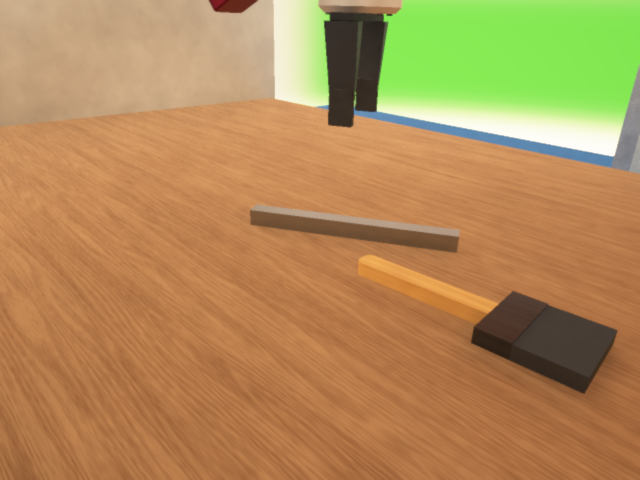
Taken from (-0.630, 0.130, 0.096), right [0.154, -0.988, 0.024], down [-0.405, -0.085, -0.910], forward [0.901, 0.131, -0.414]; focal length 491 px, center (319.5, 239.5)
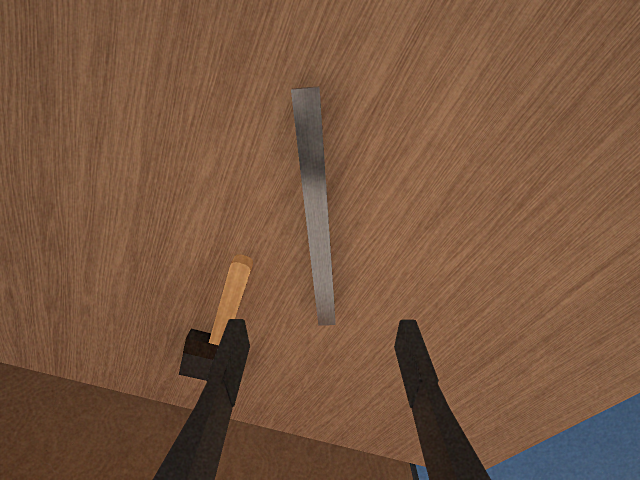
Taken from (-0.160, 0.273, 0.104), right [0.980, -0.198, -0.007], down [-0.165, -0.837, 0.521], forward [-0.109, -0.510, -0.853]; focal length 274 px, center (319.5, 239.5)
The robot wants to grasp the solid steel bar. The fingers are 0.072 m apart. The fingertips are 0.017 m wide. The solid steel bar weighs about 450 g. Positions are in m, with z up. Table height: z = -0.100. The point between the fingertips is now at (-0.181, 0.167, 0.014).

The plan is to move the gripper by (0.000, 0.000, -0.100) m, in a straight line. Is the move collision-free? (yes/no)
yes

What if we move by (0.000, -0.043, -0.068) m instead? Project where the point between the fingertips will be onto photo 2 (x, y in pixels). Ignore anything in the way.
(332, 298)

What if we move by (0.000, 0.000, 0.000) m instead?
(322, 333)

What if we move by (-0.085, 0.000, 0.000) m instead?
(160, 354)

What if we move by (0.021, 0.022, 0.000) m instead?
(359, 294)
